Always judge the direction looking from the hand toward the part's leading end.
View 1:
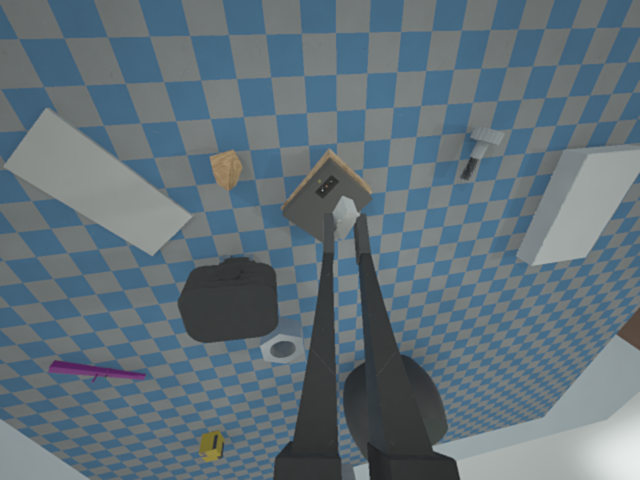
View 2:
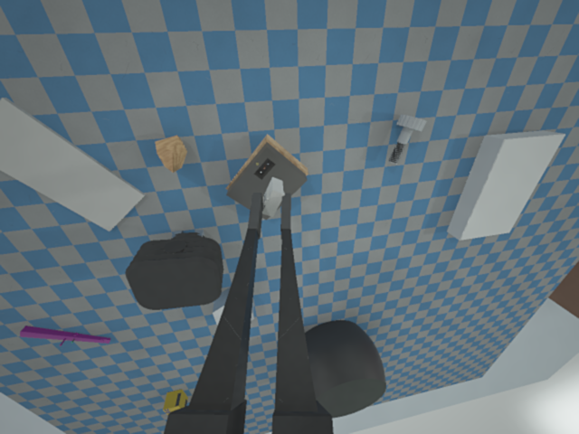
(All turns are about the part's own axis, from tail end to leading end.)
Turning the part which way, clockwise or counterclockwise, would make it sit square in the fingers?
Counterclockwise
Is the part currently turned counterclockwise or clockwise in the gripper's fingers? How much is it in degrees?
24° clockwise
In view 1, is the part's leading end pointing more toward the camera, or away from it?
Away
